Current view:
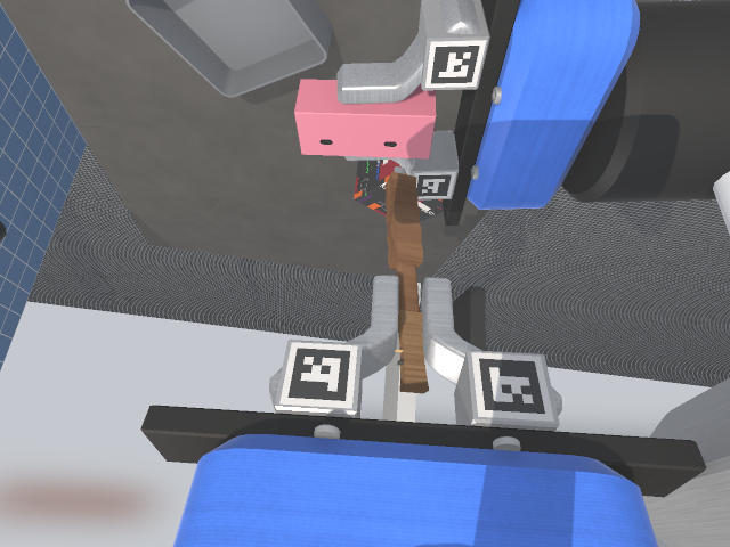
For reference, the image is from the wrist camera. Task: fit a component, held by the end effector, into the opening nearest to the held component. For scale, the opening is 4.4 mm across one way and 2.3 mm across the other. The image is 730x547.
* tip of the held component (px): [399, 168]
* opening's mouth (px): [390, 144]
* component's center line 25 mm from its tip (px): [403, 232]
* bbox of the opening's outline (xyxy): [384, 141, 396, 146]
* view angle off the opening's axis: 45 degrees
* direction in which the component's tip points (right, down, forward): [-0.01, -0.86, 0.51]
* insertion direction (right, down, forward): [0.07, -0.86, 0.50]
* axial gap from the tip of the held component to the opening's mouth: 10.3 mm
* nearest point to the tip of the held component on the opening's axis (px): [389, 167]
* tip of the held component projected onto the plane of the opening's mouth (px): [400, 145]
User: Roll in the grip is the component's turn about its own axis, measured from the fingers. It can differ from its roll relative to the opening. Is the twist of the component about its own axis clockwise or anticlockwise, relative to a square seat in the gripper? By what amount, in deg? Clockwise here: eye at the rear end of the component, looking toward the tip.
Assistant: Unclear from this view: somewhere between 46 degrees clockwise and 13 degrees clockwise. I'd look again from closer, or from another side.
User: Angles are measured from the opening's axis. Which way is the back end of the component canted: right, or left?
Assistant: It's canted right.
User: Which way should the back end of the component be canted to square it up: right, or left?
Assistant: It should be canted left.
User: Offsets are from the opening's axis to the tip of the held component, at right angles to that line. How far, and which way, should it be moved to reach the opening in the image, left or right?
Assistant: 3.3 mm left
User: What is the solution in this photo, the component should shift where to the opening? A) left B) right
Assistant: A
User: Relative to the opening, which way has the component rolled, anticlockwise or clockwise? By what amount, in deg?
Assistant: Hard to tell from this view: probably between 44 degrees clockwise and 11 degrees clockwise. A closer look or another angle would help.
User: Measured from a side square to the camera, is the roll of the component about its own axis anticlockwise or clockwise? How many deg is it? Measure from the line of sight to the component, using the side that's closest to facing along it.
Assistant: Can't tell exactly from this view: somewhere between 42 degrees clockwise and 10 degrees clockwise. A closer look or another angle would help.
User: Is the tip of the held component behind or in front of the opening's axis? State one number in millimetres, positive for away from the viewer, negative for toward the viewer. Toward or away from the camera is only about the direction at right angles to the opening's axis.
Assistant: 0.6
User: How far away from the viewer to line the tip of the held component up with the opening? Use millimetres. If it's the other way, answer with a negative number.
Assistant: -0.6
